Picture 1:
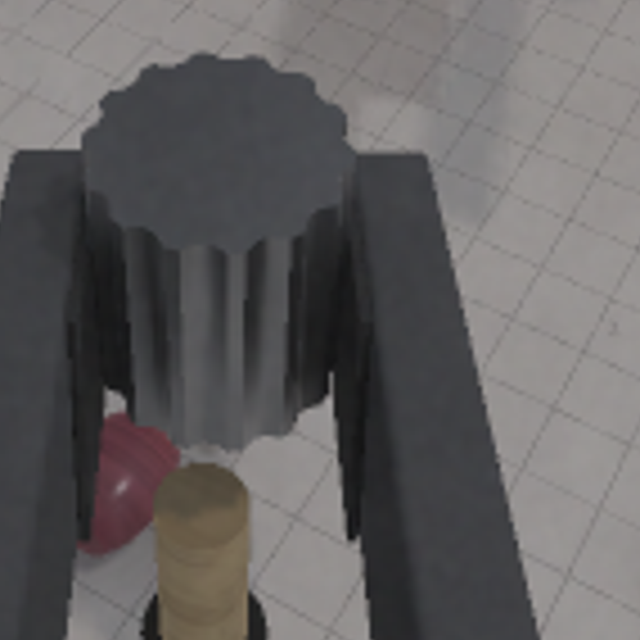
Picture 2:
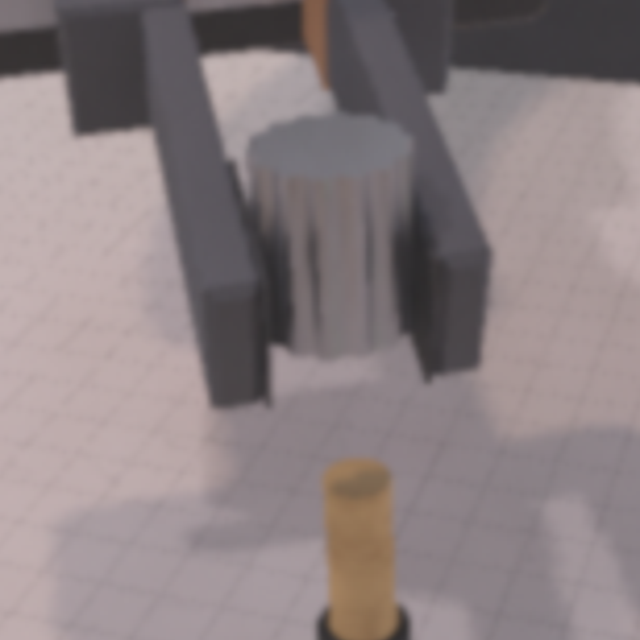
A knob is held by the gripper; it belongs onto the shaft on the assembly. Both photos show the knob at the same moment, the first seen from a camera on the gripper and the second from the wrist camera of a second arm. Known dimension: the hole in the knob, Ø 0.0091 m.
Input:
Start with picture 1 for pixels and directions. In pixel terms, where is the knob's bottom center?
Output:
(219, 347)
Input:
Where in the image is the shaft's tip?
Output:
(201, 505)
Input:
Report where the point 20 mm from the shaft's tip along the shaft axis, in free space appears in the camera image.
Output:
(199, 374)
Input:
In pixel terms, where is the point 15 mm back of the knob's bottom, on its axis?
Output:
(218, 223)
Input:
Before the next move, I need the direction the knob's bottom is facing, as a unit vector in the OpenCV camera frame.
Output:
[0.00, 0.73, 0.68]
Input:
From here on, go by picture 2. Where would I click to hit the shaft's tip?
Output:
(357, 477)
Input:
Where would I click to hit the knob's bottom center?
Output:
(337, 319)
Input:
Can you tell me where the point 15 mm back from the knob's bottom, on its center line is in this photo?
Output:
(332, 207)
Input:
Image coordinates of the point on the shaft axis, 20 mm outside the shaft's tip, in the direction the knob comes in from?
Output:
(351, 343)
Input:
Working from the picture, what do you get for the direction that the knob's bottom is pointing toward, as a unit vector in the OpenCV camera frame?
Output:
[0.02, 0.90, 0.44]
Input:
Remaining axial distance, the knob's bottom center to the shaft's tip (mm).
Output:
24 mm
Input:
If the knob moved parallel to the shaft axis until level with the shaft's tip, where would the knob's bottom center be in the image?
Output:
(344, 480)
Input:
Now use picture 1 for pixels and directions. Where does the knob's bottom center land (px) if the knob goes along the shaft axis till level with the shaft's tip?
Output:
(219, 504)
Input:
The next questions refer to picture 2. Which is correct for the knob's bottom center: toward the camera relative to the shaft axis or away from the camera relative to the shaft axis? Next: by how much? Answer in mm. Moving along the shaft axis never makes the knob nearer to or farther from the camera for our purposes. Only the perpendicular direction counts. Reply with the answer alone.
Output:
0 mm
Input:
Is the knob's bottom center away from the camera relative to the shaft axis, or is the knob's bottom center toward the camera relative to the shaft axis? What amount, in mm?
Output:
0 mm
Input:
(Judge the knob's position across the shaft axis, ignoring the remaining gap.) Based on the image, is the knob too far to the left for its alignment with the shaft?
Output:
Yes
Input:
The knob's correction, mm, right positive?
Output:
2 mm
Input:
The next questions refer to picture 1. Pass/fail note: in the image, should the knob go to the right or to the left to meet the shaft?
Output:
To the left
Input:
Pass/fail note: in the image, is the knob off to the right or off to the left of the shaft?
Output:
Off to the right
